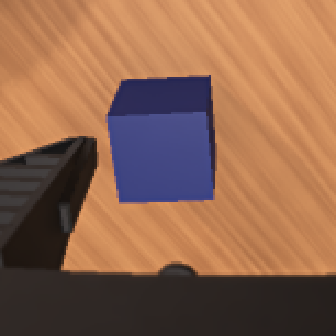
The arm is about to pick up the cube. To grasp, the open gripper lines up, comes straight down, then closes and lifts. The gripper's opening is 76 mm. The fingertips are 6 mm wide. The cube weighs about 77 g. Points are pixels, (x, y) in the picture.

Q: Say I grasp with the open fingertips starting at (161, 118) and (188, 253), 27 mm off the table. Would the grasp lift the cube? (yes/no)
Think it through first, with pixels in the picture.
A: Way in: a finger hits the cube at (150, 131).
Answer: no
